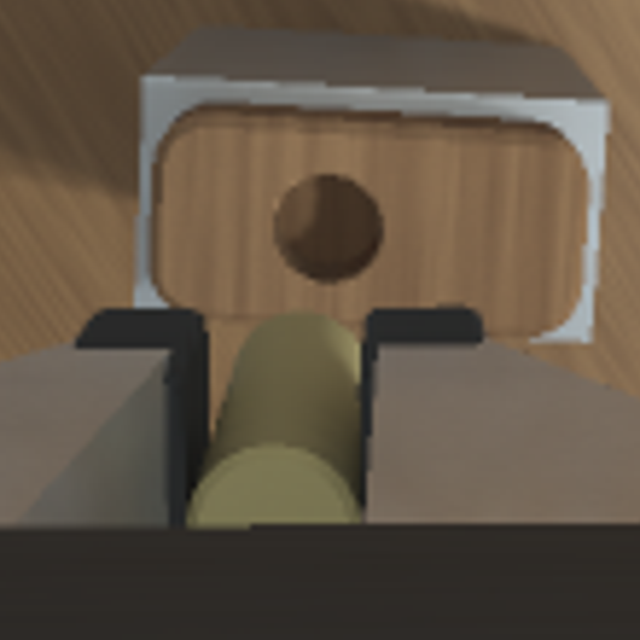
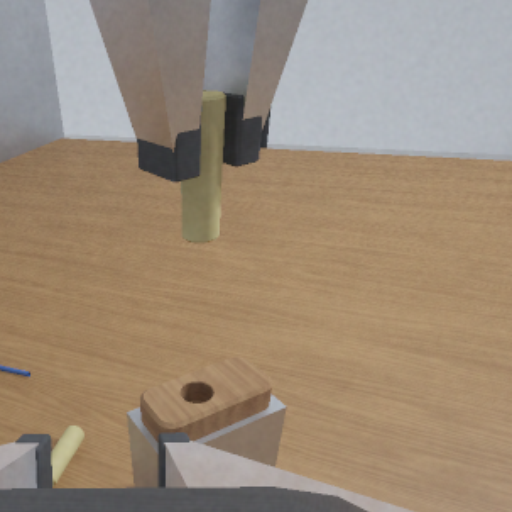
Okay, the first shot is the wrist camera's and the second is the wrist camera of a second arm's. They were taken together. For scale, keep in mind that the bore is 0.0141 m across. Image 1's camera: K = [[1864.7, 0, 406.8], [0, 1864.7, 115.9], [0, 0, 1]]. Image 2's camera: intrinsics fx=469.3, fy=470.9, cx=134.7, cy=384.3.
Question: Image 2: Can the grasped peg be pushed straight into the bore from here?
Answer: Yes. It's lined up and straight, so slide it straight in.
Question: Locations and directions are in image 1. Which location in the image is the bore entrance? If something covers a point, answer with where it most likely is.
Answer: (327, 229)
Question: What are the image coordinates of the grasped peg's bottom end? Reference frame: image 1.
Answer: (301, 374)
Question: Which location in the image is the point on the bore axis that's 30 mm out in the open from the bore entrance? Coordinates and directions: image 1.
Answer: (317, 282)
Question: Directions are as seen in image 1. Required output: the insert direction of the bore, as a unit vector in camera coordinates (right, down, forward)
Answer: [-0.01, -0.14, 0.99]
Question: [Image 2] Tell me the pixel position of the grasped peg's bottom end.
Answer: (200, 236)
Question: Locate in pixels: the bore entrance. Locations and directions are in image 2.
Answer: (196, 391)
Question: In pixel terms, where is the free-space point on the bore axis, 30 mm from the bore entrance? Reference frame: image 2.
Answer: (197, 332)
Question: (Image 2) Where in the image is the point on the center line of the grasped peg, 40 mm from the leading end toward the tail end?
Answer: (203, 98)
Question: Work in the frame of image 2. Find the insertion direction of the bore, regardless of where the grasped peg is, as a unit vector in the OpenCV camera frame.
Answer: [0.06, 0.77, 0.63]
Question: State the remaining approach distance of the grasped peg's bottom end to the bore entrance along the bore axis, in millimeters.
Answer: 67.9 mm
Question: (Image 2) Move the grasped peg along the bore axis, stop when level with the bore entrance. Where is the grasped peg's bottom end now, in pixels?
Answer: (196, 391)
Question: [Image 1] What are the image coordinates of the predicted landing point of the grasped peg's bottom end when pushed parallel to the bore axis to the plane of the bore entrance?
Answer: (327, 229)
